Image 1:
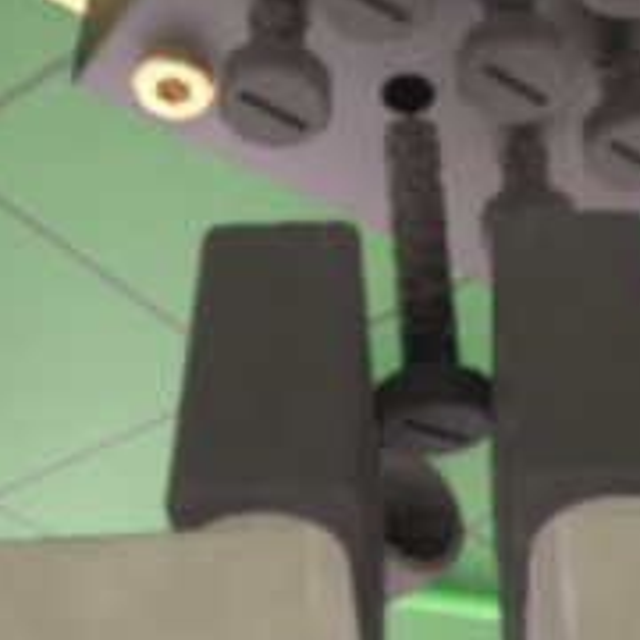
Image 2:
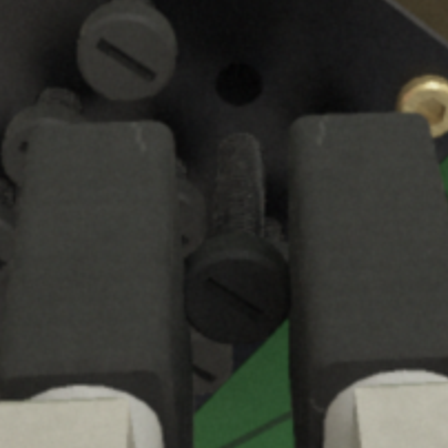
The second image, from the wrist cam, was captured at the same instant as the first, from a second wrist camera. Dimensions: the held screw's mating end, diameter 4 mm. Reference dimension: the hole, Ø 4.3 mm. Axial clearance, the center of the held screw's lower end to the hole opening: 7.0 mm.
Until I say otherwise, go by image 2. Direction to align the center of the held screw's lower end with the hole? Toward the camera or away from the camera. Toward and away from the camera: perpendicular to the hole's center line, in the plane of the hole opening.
toward

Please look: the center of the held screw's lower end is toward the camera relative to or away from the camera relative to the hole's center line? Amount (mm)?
away, 2.9 mm

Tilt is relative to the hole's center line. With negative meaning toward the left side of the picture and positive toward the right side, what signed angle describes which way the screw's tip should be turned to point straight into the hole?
-2°

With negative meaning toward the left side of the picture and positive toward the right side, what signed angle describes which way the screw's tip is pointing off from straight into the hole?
+2°

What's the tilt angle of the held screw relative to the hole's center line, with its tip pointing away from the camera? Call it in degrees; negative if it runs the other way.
6

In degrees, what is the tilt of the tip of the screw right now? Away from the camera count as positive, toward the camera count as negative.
+6°
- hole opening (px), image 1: [408, 94]
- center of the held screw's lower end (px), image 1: [410, 132]
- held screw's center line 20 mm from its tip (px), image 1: [432, 380]
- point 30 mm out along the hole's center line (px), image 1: [419, 430]
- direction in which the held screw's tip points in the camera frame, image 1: [-0.10, -0.87, 0.48]
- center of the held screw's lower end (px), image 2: [241, 153]
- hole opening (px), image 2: [239, 84]
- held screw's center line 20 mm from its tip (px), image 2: [236, 274]
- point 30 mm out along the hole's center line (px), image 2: [250, 292]
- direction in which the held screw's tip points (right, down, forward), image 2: [-0.02, -0.51, 0.86]
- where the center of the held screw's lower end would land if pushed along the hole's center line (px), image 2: [238, 113]
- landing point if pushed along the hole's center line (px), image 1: [408, 64]
